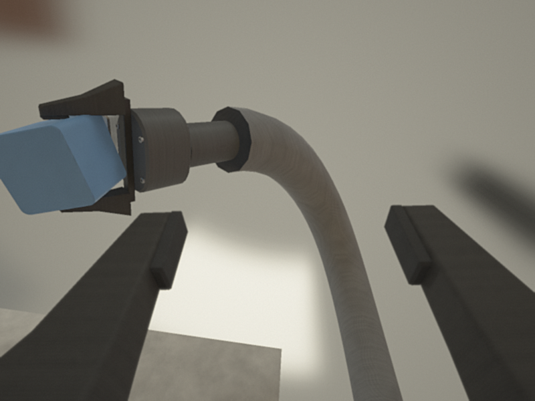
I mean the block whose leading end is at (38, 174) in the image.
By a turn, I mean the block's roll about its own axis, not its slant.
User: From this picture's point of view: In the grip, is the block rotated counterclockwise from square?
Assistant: yes
